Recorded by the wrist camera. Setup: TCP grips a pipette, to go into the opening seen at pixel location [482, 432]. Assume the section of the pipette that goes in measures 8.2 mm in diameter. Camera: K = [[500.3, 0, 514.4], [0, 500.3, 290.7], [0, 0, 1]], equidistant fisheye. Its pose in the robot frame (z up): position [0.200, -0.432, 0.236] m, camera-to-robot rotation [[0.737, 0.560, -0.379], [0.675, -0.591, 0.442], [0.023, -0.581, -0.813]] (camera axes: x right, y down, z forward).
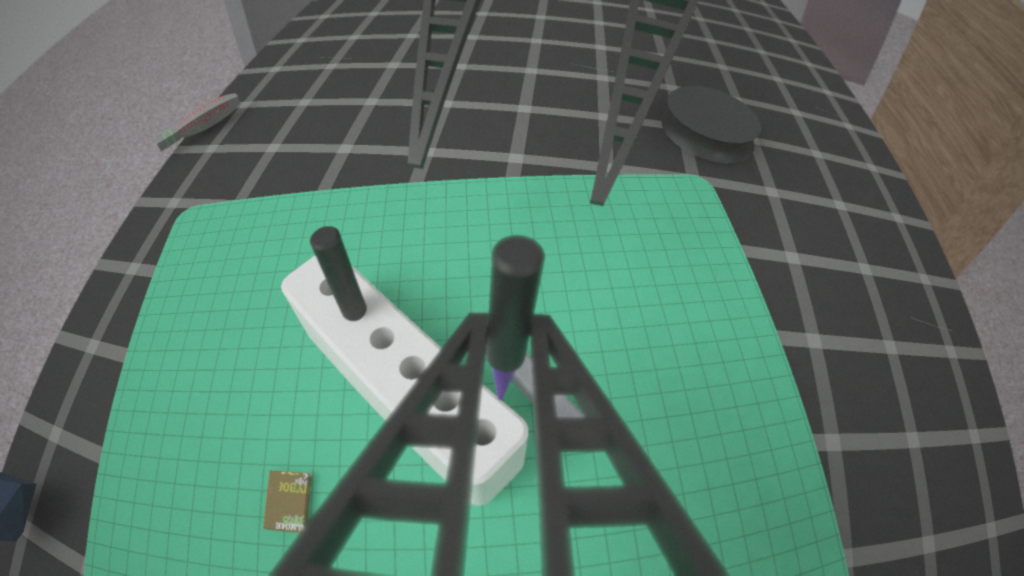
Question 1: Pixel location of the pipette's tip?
[500, 398]
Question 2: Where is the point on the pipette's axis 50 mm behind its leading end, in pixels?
[511, 311]
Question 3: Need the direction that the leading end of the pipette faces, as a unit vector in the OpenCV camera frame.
[-0.08, 0.58, 0.81]
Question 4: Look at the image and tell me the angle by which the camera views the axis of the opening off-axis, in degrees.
20°
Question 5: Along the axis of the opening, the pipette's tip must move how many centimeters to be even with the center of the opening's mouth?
1.13 cm
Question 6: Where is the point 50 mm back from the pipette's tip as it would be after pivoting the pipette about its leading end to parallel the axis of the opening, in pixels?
[499, 310]
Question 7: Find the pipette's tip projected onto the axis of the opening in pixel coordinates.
[480, 420]
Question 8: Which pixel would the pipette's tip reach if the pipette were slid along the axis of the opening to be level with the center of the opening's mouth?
[500, 411]
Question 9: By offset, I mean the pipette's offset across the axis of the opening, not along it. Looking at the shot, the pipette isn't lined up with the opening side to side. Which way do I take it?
Left
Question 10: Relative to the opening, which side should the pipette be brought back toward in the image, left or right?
Left
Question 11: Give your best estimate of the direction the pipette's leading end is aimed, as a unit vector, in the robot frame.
[-0.04, -0.03, -1.00]
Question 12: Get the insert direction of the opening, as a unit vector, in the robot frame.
[0.00, 0.00, -1.00]
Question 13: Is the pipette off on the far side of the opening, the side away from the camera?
Yes
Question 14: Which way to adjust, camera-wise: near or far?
Near.
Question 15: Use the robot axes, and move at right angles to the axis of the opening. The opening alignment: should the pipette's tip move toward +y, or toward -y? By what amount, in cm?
-y, 0.95 cm
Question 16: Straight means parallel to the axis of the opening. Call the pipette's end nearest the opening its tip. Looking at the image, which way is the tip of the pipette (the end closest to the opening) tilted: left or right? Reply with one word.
left
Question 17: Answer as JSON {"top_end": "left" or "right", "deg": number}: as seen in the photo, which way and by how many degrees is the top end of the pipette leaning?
{"top_end": "right", "deg": 3}
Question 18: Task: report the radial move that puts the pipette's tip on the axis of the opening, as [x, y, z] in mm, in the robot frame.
[0.7, -9.5, 0.0]
